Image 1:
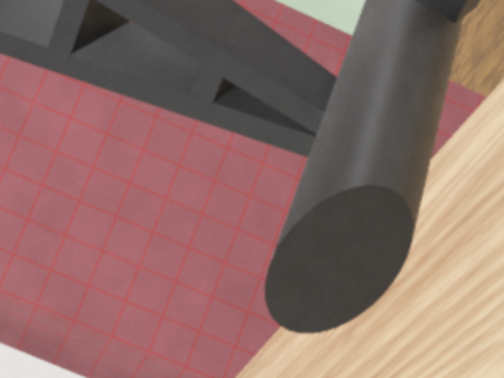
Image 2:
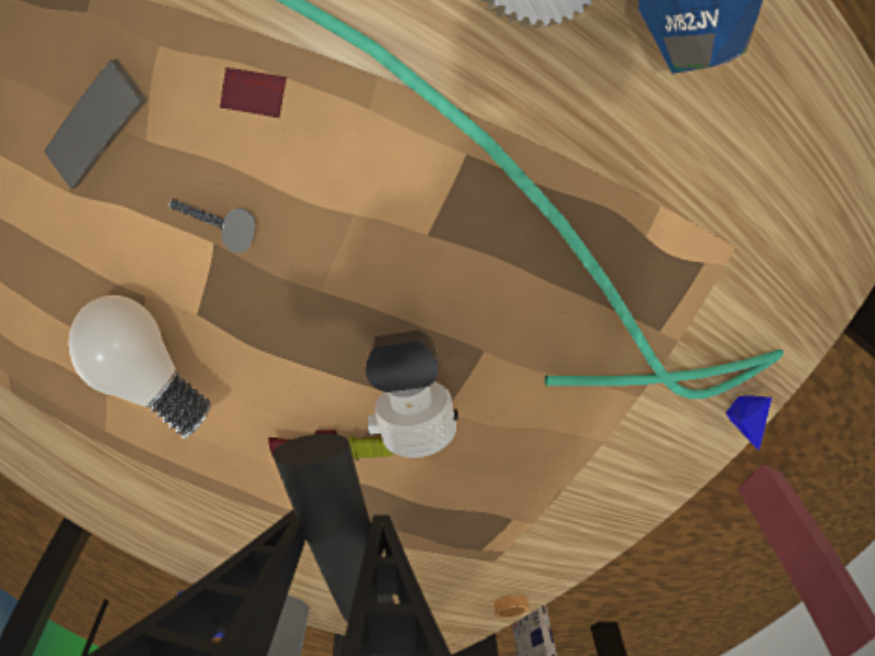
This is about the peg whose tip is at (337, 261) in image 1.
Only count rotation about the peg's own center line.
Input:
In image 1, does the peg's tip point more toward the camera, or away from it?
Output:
Toward

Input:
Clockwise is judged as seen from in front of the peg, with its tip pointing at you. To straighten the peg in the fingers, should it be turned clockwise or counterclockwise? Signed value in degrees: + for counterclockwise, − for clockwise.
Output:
13
